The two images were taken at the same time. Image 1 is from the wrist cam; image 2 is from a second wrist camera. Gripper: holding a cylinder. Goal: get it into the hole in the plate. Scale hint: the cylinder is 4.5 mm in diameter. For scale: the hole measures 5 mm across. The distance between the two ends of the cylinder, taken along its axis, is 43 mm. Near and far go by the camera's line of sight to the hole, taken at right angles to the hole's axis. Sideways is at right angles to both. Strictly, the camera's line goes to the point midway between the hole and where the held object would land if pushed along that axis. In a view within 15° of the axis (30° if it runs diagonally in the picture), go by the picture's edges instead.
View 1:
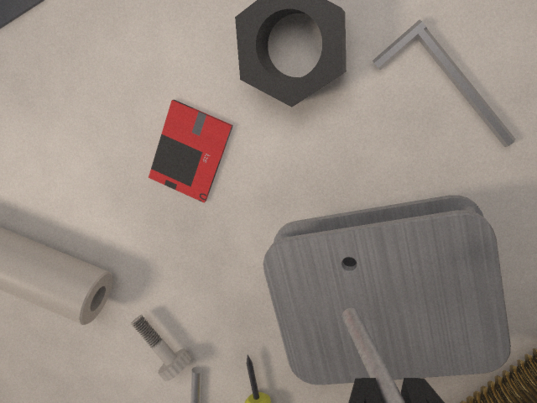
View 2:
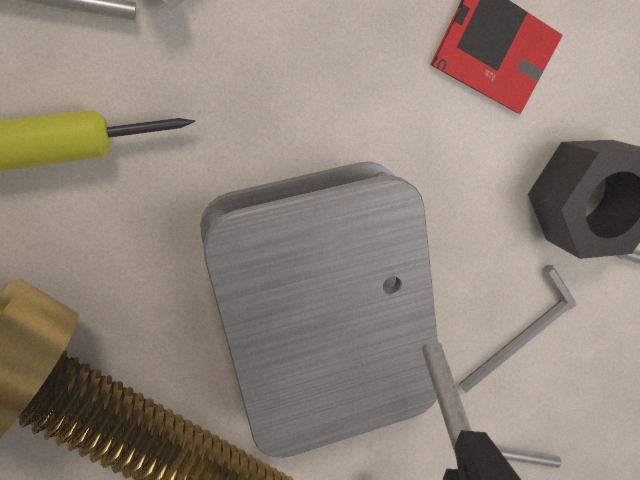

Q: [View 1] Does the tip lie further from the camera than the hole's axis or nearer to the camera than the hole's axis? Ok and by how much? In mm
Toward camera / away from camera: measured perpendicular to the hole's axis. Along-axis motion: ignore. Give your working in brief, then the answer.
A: View 1: tip at [350, 314], hole at [349, 264]
View 2: tip at [431, 347], hole at [392, 285]
Let g be the gap along the axis, d the offset away from view 1's camera, and s the offset to the right in view 1
s ≈ 2.0 mm
In view 1 it looks 13.5 mm out along the axis: 0.42 g + 0.91 d - 0.01 s = 13.5
In view 2 it looks 15.9 mm out along the axis: 0.54 g - 0.61 d + 0.58 s = 15.9
Solving: g = 29.0 mm, d = 1.5 mm
Final answer: 1.5 mm further
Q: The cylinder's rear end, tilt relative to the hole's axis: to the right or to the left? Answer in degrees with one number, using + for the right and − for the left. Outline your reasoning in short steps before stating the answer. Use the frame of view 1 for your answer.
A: Tip at [350, 314]
30 mm back along its center line: [391, 398]
If it were straight, that would be at [342, 387]
The difference has a component of 51.3 px to the right
At about 4.83 px/mm, that's 51.3 / 4.83 = 10.6 mm
Its rear end leans asin(10.6 / 30) = 21° that way, so its tip points to the left
Final answer: +21
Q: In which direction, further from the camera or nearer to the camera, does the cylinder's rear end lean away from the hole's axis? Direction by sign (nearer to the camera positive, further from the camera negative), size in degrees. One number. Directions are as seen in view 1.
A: -4
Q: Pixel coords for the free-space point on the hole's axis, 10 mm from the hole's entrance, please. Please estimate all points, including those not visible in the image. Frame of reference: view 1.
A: [347, 277]
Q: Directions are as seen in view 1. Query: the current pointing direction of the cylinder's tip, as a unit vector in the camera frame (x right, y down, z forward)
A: [-0.15, -0.38, 0.91]
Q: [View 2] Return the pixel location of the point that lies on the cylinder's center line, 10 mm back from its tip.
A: [444, 385]
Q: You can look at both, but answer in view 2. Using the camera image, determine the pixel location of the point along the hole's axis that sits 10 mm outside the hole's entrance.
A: [406, 302]
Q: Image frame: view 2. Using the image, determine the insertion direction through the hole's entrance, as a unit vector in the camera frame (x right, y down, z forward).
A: [-0.25, -0.33, 0.91]
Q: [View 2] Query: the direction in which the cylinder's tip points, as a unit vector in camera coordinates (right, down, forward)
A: [-0.12, -0.64, 0.76]
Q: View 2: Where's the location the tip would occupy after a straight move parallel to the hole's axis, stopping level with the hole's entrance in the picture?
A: [386, 292]
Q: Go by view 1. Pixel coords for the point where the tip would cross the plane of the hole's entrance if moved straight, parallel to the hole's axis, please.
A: [354, 269]
